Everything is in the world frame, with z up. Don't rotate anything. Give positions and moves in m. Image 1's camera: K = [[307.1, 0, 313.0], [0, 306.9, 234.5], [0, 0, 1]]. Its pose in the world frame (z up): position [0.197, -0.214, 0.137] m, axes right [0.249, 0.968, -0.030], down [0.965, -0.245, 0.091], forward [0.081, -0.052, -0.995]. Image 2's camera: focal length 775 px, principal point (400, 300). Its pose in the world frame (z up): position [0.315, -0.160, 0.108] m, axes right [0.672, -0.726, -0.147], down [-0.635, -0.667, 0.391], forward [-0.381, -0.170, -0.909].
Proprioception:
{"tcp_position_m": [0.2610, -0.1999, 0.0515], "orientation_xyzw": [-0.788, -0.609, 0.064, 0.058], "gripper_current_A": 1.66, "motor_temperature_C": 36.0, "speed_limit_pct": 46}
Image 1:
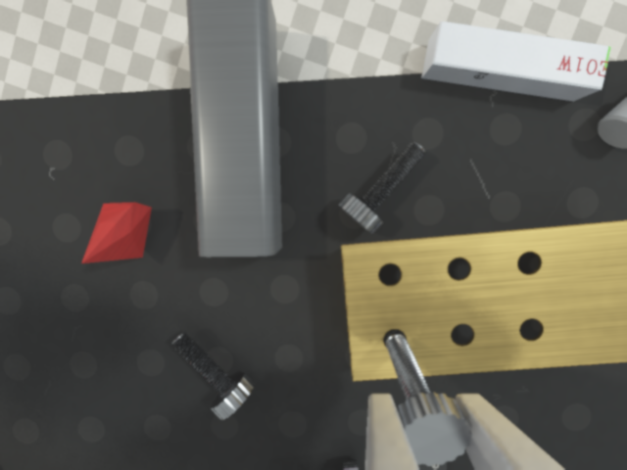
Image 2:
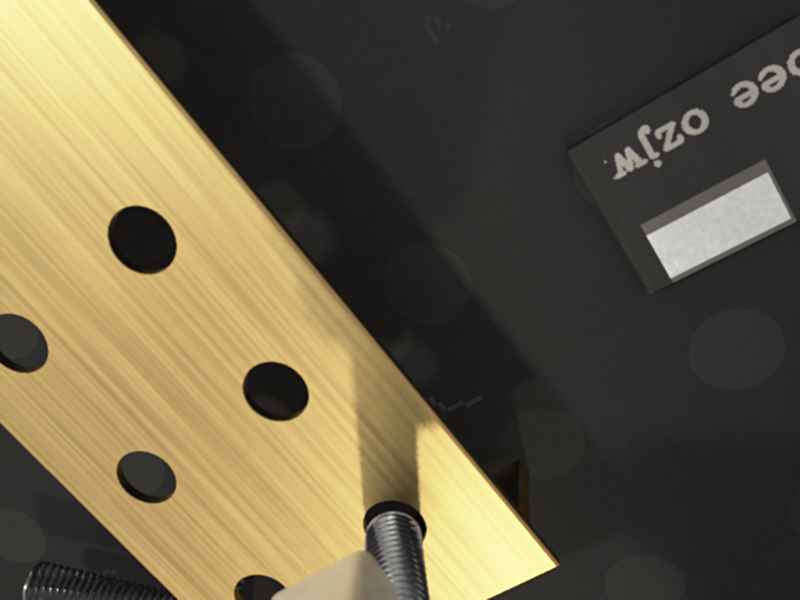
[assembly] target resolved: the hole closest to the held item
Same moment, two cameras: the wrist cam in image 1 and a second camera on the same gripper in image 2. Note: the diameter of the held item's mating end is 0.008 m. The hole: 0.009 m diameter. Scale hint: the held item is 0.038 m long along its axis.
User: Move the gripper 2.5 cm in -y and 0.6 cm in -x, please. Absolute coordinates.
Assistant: [0.2550, -0.2249, 0.0515]
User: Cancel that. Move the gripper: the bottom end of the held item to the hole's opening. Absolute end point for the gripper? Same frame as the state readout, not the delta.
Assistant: [0.2608, -0.1999, 0.0495]
